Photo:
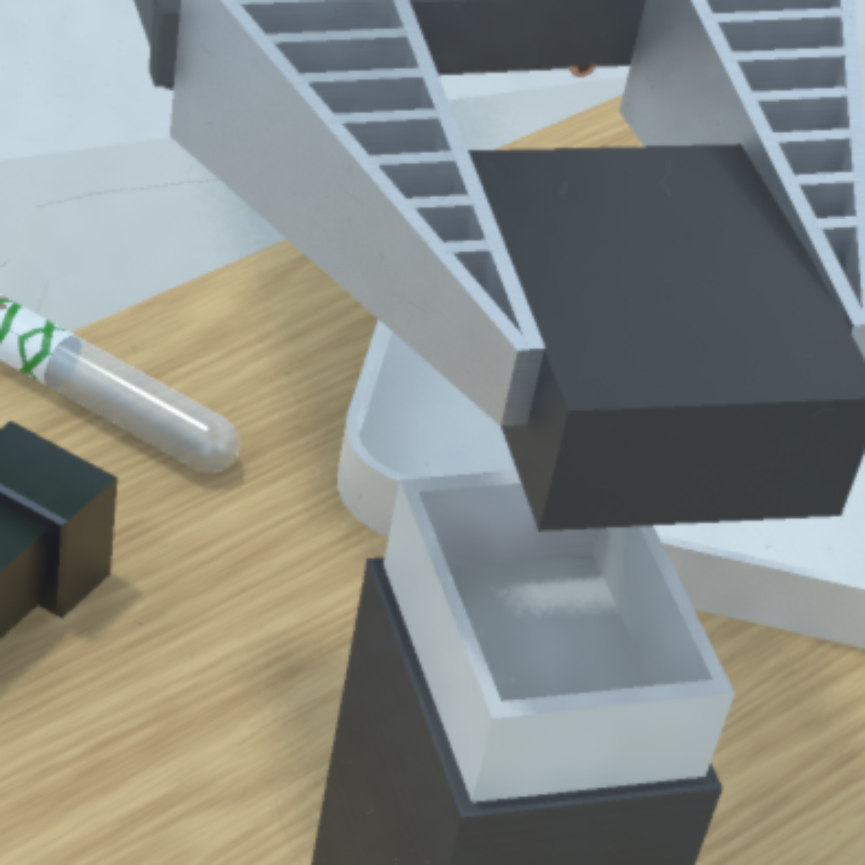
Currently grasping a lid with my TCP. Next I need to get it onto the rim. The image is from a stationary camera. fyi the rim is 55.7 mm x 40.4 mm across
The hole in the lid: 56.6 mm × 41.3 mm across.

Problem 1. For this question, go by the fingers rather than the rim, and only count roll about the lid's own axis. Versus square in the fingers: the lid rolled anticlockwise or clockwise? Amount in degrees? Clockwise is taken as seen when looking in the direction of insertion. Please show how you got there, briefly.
Across its leading end, its midline runs from (488, 394) to (775, 382)
Square in the fingers, that would run from (490, 399) to (772, 377)
So it's rolled about 3° clockwise
=> clockwise, 3°
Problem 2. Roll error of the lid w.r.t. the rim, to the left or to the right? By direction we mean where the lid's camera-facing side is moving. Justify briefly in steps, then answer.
Across its leading end, its midline runs from (488, 394) to (775, 382)
Matched to the rim, that would run from (490, 399) to (772, 377)
So it's rolled about 3° to the left
=> left
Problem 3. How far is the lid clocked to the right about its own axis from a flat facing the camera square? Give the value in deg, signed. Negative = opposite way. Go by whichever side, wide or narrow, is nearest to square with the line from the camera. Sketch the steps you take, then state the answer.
Across its leading end, its midline runs from (488, 394) to (775, 382)
Square to the camera, that would run from (487, 352) to (781, 425)
So it's rolled about 25° to the right
=> 25
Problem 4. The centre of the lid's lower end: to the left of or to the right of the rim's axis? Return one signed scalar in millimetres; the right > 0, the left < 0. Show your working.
Leading end at (632, 388), rim at (561, 582)
Gap along the axis ≈ 41.0 mm
Pushed straight on, it lands at (580, 579)
Its miss has a component of 18.3 px to the right
Scale that way ≈ 6.12 px/mm
Offset = 18.3 / 6.12 = 3.0 mm
=> 3.0
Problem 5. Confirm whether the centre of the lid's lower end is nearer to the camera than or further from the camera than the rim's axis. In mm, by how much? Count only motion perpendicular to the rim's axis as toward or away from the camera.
further, 1.9 mm
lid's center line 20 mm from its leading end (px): (661, 283)
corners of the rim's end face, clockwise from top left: (399, 479), (622, 461), (734, 693), (492, 718)
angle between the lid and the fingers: 90°
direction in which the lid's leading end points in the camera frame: [-0.08, 0.69, 0.72]
